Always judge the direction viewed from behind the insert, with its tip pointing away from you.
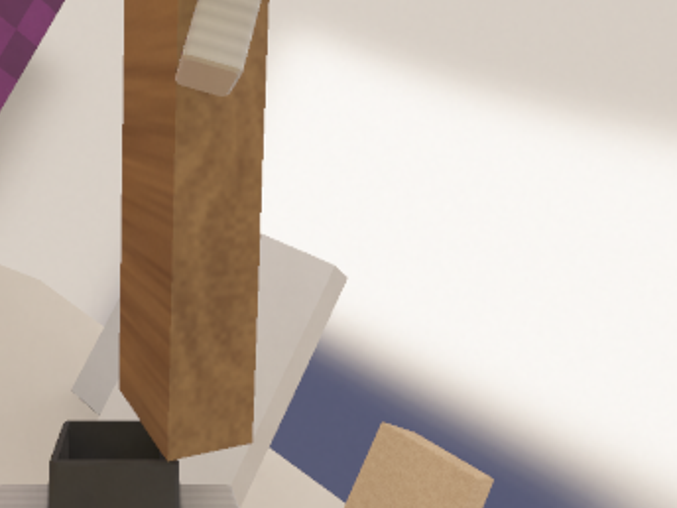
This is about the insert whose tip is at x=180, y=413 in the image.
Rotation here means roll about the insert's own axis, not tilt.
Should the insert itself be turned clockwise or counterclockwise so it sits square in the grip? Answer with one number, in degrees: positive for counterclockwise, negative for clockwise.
-19

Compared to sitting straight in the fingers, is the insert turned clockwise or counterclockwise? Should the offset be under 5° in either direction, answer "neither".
Counterclockwise
